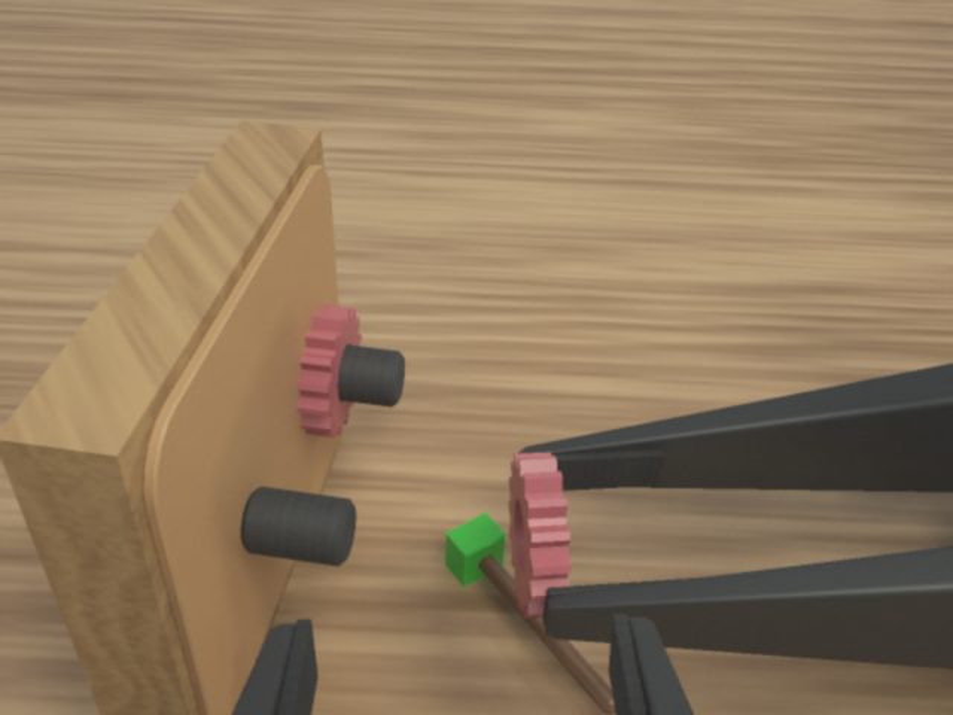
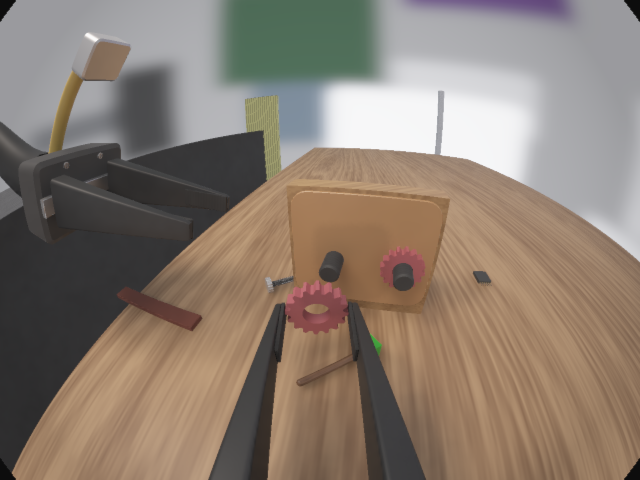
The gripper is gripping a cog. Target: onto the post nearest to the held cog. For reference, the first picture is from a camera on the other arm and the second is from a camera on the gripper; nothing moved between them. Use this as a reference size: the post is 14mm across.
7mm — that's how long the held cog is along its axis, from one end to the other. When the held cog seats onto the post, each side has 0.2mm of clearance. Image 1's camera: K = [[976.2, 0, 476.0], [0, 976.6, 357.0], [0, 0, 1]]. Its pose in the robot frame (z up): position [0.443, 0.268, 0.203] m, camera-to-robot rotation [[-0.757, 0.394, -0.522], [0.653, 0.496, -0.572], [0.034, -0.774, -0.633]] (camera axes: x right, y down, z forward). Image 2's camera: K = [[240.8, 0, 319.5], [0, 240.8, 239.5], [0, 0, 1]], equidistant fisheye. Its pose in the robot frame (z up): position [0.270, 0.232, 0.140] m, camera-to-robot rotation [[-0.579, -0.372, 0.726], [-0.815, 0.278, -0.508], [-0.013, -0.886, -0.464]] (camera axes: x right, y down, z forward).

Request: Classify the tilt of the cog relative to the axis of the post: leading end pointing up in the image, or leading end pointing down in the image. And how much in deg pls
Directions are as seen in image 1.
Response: Down, 11°

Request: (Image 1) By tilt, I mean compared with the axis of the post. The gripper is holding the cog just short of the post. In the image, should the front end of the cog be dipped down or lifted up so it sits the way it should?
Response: up

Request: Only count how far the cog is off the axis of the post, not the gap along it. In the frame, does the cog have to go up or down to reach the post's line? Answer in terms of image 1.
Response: It has to go down in the frame.

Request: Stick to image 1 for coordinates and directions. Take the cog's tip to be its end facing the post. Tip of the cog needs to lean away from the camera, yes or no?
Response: Yes

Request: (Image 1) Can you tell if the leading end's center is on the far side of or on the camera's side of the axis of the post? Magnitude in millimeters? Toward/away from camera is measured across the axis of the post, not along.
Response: Camera's side, 3.2 mm

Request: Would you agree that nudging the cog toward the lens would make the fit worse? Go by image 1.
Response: Yes
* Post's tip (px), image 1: [349, 533]
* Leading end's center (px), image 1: [519, 535]
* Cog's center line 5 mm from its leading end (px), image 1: [544, 533]
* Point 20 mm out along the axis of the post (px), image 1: [445, 547]
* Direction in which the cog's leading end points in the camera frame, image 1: [-0.99, 0.04, -0.10]
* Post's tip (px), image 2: [328, 275]
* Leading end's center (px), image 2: [316, 304]
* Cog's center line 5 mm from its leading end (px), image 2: [316, 311]
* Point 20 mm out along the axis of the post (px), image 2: [321, 294]
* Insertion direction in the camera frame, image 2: [0.25, -0.45, 0.86]
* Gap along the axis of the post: 34.7 mm
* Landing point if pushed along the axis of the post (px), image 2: [330, 268]
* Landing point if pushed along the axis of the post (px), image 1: [349, 511]

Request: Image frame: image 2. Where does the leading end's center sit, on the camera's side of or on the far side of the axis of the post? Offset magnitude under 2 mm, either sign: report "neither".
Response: Camera's side
